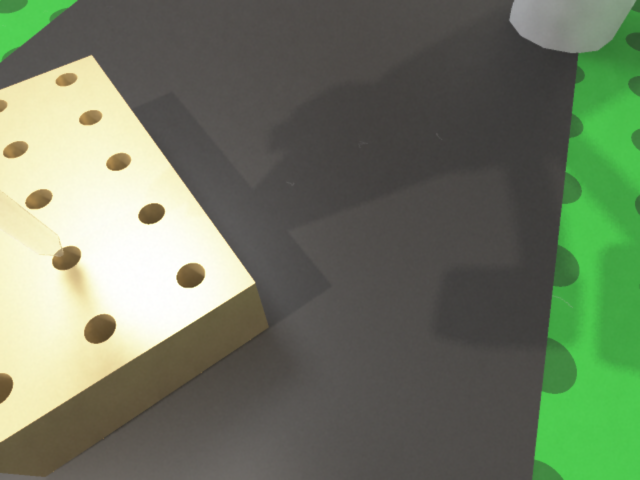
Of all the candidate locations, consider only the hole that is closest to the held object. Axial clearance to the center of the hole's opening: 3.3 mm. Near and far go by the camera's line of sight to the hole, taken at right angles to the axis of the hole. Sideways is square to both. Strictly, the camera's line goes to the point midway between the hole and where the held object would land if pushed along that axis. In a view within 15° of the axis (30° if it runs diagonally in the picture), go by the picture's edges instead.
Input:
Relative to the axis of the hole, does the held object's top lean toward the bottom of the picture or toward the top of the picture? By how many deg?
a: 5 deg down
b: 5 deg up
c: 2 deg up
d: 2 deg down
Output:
a

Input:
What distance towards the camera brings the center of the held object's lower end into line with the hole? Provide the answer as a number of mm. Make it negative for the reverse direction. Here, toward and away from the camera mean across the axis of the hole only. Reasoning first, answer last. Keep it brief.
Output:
Tip at (60, 253), hole at (66, 257)
Gap along the axis ≈ 3.3 mm
Pushed straight in, it lands at (65, 258)
Its miss has a component of 0.2 px further from the camera
Scale that way ≈ 2.29 px/mm
Offset = 0.2 / 2.29 = 0.1 mm
Answer: 0.1
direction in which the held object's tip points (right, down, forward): [0.06, 0.46, 0.88]
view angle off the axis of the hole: 42 deg
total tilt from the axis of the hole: 5 deg
